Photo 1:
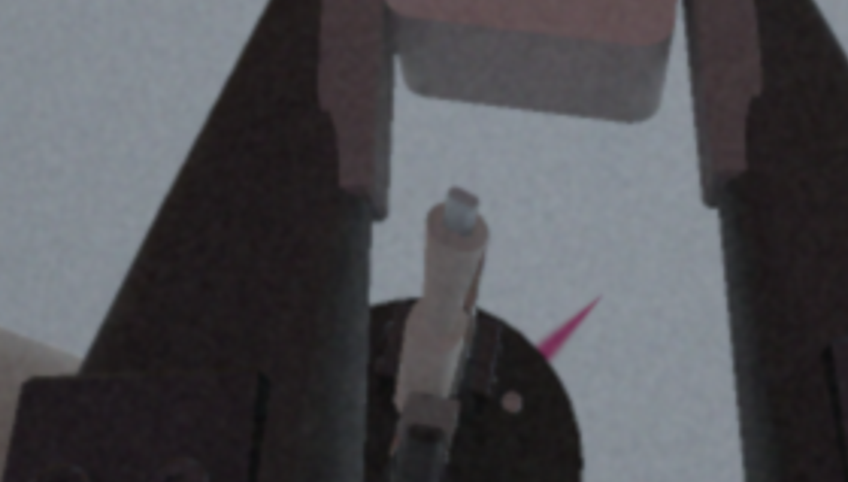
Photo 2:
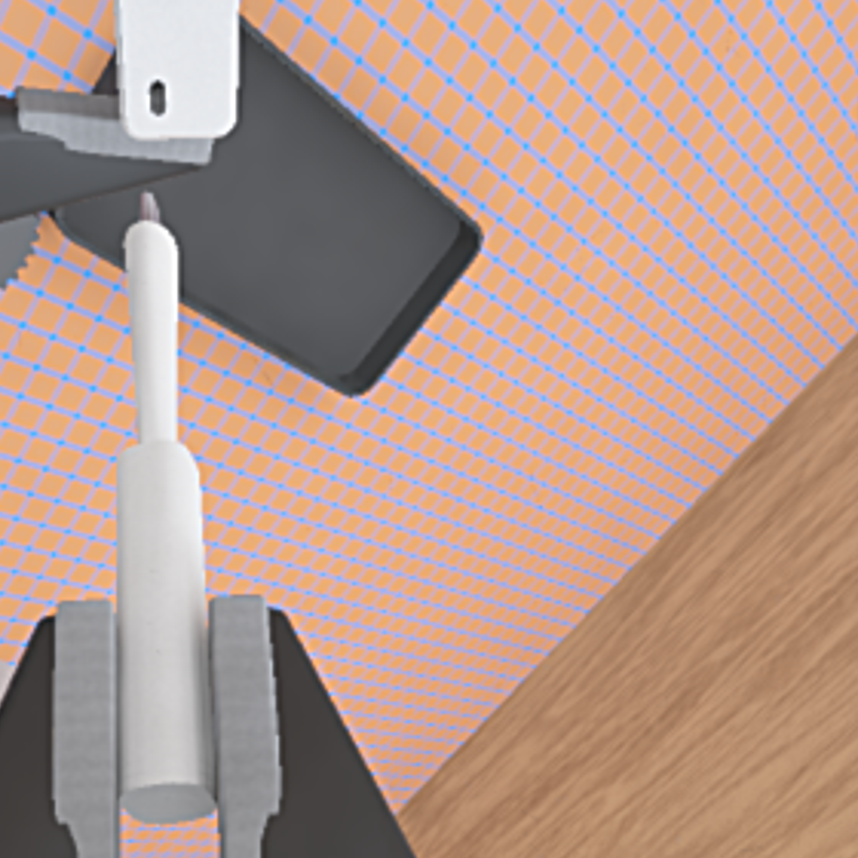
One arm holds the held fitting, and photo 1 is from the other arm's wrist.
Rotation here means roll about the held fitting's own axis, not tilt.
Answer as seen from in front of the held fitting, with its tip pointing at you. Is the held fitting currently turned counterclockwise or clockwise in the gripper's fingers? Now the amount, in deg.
Clockwise, 18°

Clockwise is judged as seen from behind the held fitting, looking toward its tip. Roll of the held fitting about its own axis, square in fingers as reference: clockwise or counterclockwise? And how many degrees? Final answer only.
Counterclockwise, 18°

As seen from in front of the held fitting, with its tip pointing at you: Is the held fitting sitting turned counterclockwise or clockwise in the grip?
Clockwise

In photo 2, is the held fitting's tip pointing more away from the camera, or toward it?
Away

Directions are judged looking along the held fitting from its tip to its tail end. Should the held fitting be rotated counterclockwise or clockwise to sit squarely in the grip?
Counterclockwise
